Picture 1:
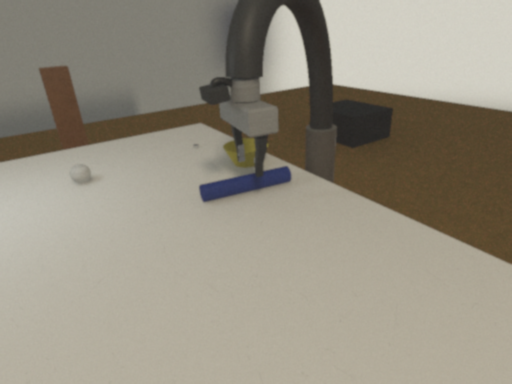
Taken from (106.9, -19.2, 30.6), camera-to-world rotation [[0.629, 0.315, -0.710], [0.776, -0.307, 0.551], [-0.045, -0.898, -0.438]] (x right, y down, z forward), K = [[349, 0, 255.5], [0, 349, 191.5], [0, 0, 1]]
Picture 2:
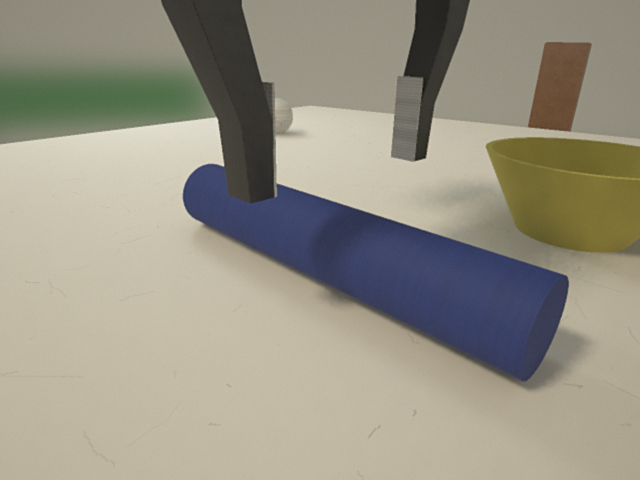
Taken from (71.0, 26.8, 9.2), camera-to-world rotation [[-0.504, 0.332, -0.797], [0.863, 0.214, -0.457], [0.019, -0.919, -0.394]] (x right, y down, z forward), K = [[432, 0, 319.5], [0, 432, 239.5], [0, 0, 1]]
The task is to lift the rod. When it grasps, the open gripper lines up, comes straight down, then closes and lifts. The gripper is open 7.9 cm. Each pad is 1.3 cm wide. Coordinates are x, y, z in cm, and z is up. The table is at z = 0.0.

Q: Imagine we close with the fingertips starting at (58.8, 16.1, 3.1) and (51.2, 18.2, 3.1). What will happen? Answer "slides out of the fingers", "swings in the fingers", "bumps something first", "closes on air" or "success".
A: slides out of the fingers

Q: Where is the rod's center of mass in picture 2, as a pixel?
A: (325, 239)
